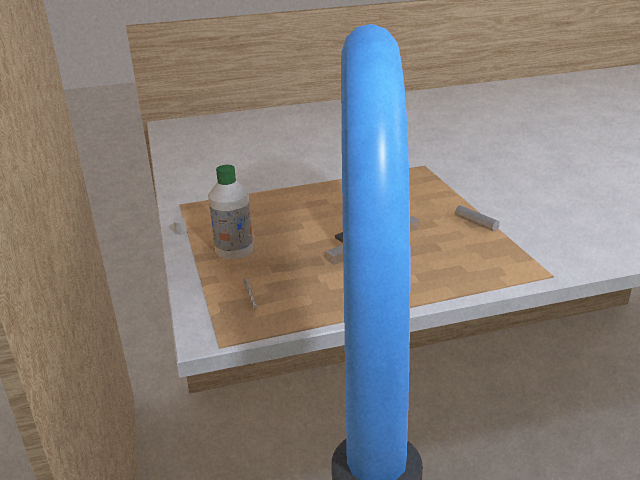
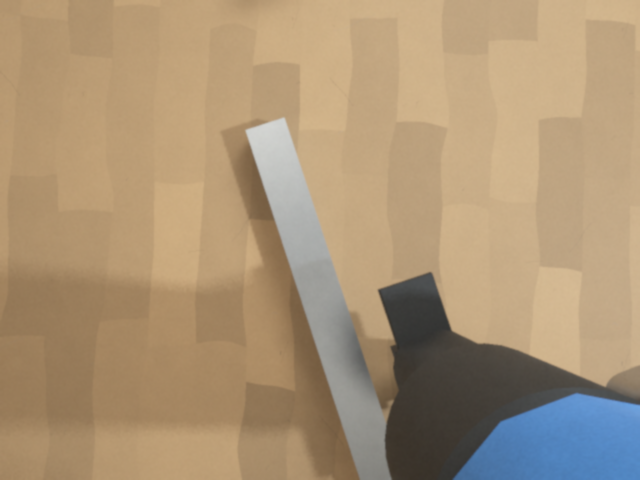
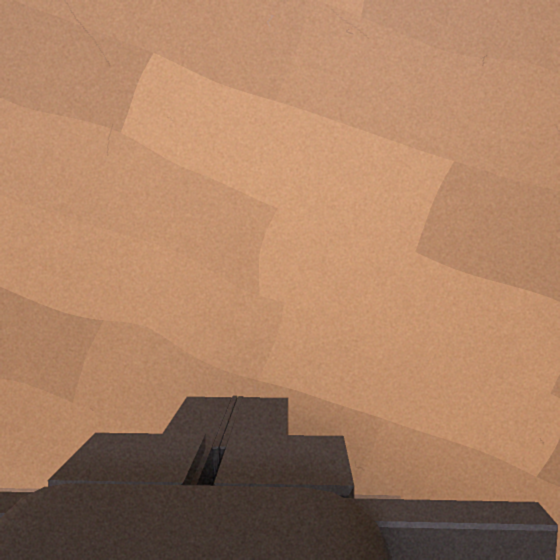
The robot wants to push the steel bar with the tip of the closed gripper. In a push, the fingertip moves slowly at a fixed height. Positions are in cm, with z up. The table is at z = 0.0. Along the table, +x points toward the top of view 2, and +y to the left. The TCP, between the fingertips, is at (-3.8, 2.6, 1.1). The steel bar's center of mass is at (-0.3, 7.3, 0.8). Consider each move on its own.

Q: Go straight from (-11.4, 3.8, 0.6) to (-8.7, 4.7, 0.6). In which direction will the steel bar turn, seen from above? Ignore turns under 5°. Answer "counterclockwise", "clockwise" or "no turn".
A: no turn

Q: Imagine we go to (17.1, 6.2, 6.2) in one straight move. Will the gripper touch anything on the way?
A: No

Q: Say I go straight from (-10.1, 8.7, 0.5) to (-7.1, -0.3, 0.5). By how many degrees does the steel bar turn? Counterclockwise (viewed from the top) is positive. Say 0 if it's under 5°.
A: 32

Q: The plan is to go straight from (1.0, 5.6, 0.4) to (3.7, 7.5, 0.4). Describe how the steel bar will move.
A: It slides along with almost no turn.

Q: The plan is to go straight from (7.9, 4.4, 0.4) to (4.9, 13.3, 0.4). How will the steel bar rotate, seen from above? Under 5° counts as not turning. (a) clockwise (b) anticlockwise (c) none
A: b

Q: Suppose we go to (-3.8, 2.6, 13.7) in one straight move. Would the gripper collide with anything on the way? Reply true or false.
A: false
